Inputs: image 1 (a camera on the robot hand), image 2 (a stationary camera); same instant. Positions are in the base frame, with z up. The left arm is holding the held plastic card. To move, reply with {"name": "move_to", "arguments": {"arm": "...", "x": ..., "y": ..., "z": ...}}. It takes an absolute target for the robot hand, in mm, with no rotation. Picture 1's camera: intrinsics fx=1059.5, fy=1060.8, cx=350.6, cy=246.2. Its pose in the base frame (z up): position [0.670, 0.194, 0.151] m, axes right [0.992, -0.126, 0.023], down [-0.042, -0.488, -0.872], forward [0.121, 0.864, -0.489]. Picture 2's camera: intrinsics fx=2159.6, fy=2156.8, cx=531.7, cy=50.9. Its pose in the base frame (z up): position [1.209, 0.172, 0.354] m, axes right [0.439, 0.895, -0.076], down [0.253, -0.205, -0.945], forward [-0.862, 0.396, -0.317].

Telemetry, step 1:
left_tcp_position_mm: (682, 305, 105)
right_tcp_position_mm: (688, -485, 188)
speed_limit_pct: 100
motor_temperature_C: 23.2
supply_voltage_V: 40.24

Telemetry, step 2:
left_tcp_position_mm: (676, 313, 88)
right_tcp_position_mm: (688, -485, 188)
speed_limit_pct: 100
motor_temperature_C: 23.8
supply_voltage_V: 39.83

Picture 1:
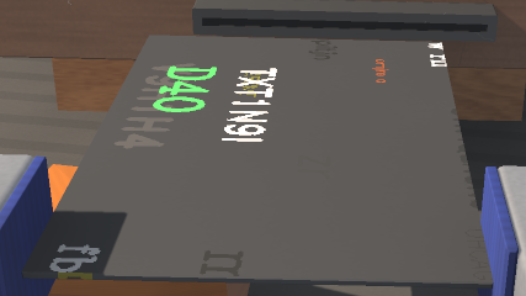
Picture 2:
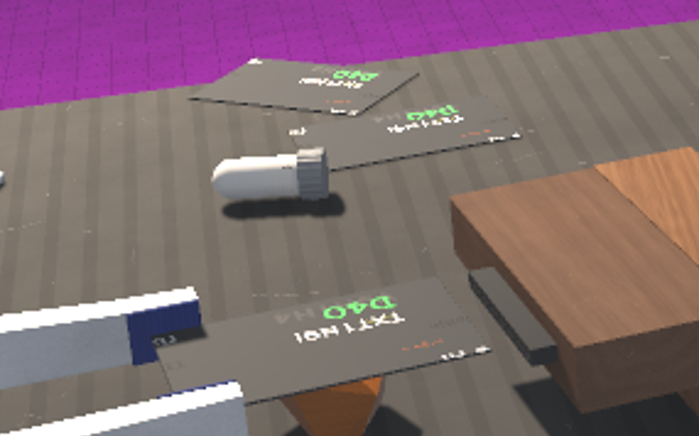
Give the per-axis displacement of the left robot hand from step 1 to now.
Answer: (-6, 8, -17)
